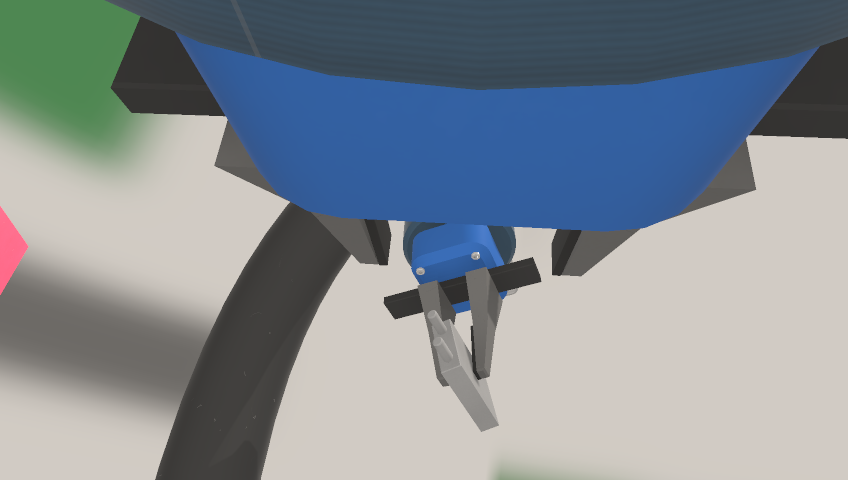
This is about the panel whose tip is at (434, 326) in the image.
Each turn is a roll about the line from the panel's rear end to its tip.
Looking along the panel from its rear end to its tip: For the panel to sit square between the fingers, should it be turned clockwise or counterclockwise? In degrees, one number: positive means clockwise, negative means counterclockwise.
-10.4
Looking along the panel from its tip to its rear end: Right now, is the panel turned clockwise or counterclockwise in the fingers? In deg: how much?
Counterclockwise, 10.4 degrees
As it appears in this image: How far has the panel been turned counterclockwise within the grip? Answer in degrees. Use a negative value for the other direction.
+10.4
